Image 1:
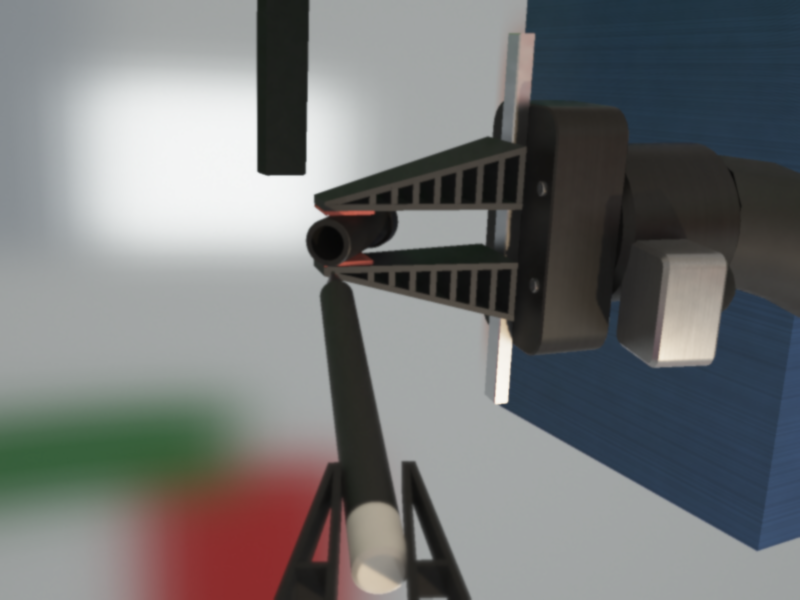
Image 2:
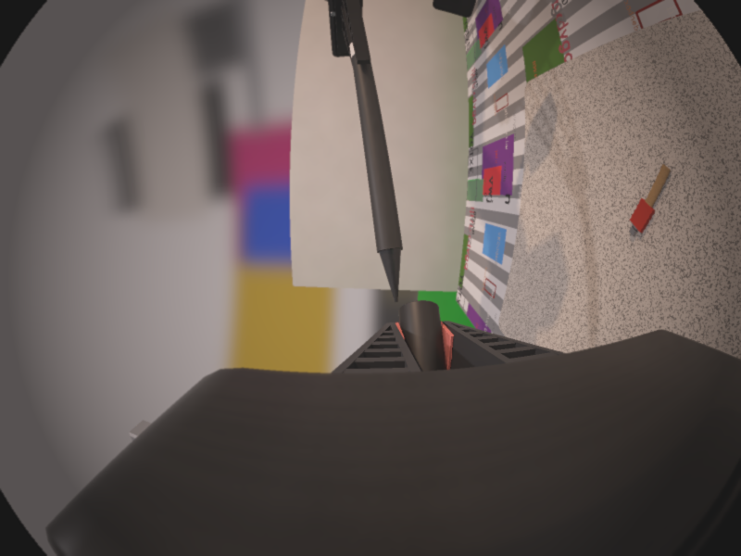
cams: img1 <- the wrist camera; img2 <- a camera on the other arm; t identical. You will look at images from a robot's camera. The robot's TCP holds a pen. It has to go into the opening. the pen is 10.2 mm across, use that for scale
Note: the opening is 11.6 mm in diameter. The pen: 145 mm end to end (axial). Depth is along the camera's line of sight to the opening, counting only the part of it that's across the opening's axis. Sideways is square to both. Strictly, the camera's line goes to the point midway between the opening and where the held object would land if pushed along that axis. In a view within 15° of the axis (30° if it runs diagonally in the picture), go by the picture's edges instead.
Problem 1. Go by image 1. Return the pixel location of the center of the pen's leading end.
x=332, y=272
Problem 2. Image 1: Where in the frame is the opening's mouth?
x=327, y=243
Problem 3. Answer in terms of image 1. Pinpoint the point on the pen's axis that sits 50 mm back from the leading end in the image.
x=343, y=338
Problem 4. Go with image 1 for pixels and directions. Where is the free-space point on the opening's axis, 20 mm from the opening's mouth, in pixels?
x=300, y=256
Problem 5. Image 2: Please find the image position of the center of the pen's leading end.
x=396, y=302
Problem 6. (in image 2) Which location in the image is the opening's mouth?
x=418, y=308
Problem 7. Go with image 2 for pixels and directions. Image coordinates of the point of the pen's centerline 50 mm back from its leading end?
x=380, y=180
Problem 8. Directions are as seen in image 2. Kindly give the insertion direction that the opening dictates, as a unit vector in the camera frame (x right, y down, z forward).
[0.01, 0.86, -0.51]
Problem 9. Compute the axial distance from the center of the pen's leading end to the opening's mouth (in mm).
1.8 mm
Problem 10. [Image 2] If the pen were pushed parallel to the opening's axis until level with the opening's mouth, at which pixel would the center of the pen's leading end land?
x=396, y=306
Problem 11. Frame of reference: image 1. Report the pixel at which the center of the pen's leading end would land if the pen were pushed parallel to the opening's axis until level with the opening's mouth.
x=334, y=271
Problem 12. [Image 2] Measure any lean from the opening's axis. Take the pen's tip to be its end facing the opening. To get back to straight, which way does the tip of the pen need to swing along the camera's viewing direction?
Toward the camera
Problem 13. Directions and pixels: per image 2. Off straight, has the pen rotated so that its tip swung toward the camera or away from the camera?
Away from the camera
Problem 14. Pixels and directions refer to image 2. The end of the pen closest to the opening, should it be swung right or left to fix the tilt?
It should be swung left.
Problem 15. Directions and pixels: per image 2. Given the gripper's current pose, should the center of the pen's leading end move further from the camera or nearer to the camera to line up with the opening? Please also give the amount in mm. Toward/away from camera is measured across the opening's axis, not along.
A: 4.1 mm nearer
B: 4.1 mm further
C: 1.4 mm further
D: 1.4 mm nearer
B
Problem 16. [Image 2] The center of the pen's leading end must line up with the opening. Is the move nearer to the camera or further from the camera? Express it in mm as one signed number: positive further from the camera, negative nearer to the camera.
4.1
